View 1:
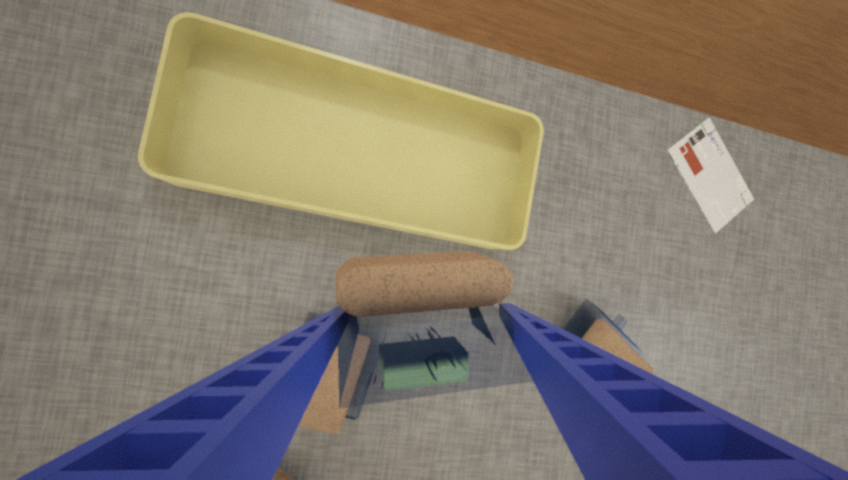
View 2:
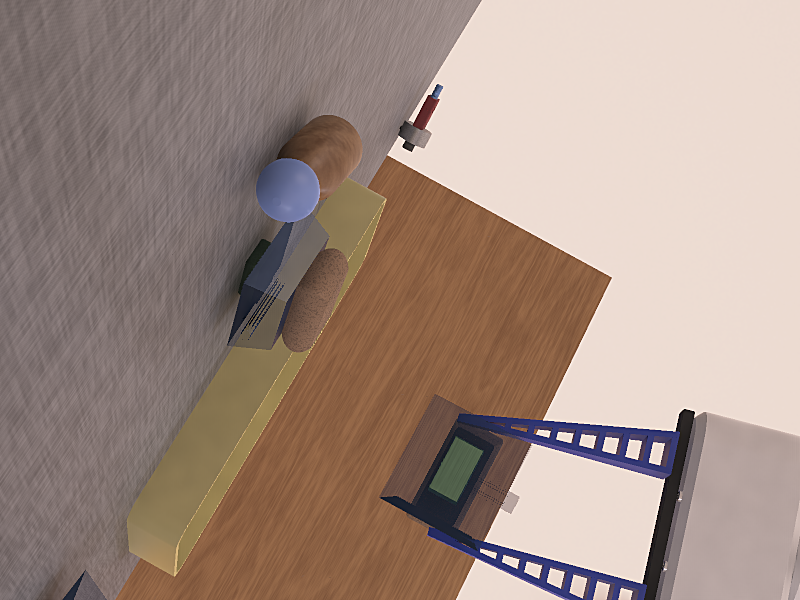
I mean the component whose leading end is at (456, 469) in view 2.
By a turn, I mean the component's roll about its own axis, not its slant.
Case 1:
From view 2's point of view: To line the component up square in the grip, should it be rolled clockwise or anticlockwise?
Anticlockwise

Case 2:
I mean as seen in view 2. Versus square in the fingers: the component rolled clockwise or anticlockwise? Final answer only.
Clockwise

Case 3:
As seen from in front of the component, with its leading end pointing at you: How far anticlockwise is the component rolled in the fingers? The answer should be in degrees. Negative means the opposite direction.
-13.2

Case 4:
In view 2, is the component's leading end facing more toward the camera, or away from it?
Toward

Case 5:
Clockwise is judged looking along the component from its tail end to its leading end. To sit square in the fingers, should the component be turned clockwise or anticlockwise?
Clockwise

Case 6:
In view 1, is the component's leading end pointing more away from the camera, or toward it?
Away
